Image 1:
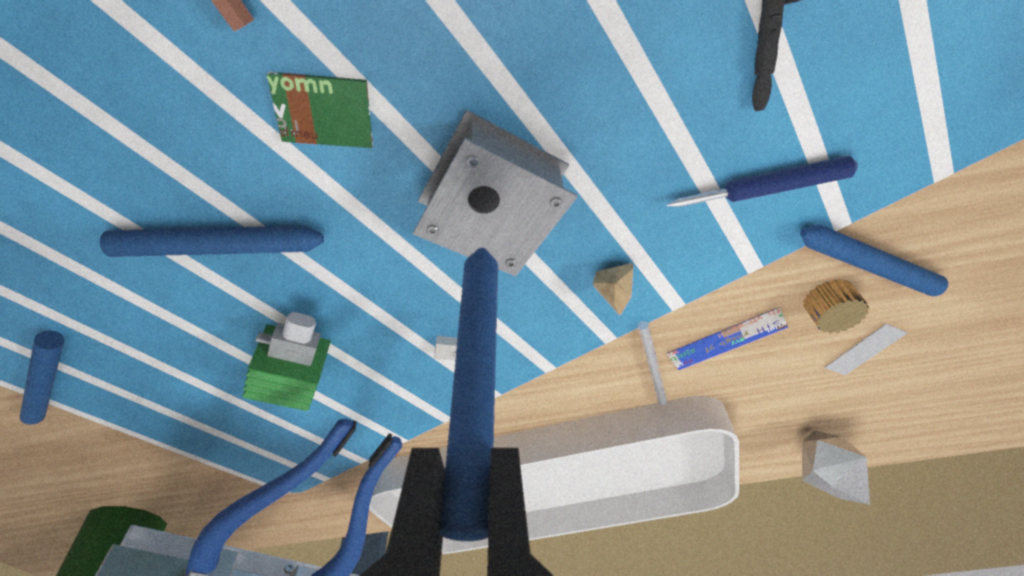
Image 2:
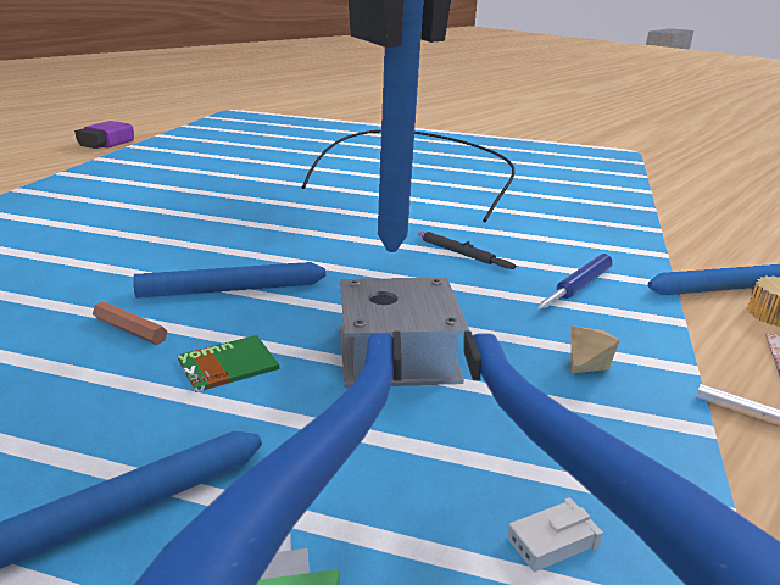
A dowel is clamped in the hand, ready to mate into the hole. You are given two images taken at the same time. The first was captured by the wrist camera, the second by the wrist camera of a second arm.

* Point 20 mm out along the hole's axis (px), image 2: (385,250)
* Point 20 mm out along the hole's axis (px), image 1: (484,234)
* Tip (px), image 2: (391,249)
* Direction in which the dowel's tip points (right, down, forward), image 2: [-0.04, 0.84, 0.54]
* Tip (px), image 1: (482,251)
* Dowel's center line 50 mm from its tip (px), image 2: (399,112)
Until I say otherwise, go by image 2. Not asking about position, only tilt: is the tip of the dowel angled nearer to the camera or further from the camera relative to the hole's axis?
Further
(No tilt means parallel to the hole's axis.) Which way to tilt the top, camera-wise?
Away from the camera.
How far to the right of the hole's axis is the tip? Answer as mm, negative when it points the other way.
2.5
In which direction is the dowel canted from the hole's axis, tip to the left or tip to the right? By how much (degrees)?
Left, 1°
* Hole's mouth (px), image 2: (383,298)
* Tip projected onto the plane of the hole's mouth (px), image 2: (389,304)
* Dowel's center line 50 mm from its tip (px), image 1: (474,385)
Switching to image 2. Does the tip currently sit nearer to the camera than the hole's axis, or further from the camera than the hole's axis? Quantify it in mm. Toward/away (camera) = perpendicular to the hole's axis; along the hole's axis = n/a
Nearer, 4.7 mm
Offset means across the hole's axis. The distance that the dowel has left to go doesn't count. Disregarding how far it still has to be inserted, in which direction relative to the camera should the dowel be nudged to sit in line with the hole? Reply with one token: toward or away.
away
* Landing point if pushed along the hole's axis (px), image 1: (481,212)
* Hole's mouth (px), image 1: (483,200)
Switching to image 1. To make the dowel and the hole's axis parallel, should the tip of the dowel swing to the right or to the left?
Left
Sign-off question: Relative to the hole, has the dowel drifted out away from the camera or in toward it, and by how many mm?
Out away from the camera, 5.2 mm
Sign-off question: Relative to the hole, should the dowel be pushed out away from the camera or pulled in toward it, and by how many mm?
In toward the camera, 5.2 mm
